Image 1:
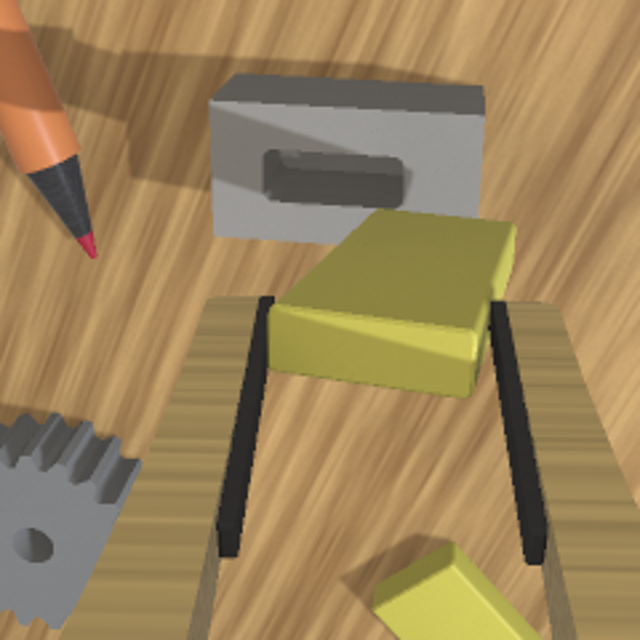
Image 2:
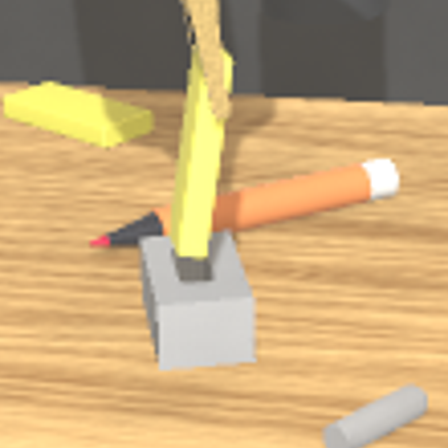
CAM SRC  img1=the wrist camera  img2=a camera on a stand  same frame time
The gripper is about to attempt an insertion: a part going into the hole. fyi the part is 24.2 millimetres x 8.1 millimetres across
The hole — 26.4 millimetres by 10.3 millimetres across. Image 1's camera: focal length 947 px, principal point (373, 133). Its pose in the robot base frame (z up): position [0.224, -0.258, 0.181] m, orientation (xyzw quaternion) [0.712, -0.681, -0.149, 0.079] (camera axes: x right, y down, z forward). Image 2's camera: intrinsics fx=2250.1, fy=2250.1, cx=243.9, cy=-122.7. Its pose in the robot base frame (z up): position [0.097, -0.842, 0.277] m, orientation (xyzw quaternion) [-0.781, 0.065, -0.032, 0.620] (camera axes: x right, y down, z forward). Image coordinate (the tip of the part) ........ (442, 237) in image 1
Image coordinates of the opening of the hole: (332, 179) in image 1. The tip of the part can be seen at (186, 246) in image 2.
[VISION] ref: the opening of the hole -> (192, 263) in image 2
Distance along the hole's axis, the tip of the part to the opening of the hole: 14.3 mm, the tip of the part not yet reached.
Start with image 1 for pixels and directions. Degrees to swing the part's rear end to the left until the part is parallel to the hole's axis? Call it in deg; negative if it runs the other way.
-9
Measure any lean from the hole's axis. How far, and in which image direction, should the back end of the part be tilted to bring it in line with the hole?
9° to the right
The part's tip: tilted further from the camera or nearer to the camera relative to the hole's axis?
further
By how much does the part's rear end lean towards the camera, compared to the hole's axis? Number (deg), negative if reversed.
+9
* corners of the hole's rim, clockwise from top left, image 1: (261, 148), (404, 157), (402, 209), (262, 200)
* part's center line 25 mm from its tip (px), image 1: (416, 278)
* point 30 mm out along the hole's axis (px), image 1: (304, 249)
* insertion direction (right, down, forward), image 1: [0.10, -0.32, 0.94]
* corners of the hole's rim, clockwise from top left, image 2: (169, 248), (204, 245), (215, 280), (179, 283)
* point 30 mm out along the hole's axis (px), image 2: (188, 166)
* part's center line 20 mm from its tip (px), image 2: (196, 176)
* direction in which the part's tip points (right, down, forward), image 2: [-0.14, 0.99, 0.08]
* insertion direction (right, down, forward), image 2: [0.03, 0.97, 0.23]
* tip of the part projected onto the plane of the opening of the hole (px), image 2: (188, 294)
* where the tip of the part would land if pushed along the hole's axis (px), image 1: (445, 205)
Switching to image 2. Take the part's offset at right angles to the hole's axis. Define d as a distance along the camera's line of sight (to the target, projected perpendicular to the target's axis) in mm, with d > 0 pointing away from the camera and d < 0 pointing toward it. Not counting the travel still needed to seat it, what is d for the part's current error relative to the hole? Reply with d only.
-21.3
